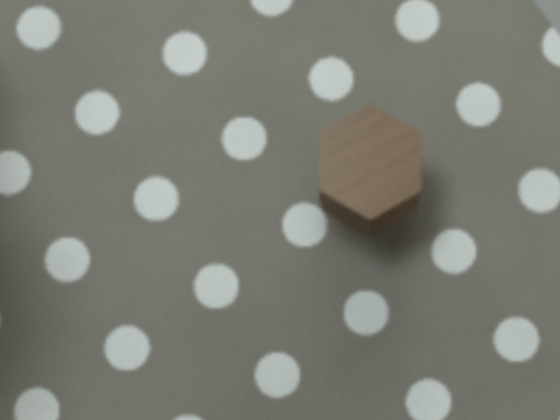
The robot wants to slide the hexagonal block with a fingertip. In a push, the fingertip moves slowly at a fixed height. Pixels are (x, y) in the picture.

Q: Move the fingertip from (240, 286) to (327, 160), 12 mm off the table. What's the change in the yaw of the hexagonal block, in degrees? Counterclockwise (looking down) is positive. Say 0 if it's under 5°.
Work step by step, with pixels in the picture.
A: In the picture, it goes mostly up.
The center of mass is at (369, 172).
The push's line passes left of the center of mass.
Pushing up, left of the center of mass, turns it clockwise.
Answer: -43
